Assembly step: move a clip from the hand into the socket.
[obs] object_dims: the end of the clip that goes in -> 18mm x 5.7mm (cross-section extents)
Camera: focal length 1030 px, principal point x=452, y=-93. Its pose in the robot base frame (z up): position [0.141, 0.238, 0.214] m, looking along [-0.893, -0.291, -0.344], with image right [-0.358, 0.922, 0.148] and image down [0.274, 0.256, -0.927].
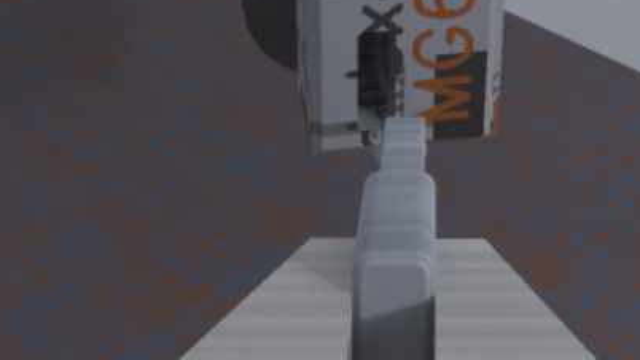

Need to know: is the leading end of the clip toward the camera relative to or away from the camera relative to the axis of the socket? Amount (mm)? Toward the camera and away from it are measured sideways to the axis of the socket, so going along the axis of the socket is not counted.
away, 0.3 mm
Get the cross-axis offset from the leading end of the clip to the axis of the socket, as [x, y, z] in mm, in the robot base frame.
[0.1, -0.1, 0.2]
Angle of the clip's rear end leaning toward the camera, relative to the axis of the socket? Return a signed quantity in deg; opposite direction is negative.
13
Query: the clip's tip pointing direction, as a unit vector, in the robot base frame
[-0.92, -0.35, -0.17]
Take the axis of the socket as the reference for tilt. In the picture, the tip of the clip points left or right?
right
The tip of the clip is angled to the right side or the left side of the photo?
It is angled to the right side.
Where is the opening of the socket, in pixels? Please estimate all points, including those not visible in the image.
x=376, y=81
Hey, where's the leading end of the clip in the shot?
x=405, y=169
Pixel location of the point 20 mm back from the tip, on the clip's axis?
x=400, y=238
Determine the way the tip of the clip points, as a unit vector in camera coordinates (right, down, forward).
[-0.02, -0.19, 0.98]
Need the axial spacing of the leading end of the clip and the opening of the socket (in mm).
25.0 mm
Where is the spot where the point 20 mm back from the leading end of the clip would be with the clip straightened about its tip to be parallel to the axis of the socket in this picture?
x=434, y=261
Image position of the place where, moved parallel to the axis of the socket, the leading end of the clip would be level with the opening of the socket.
x=377, y=82
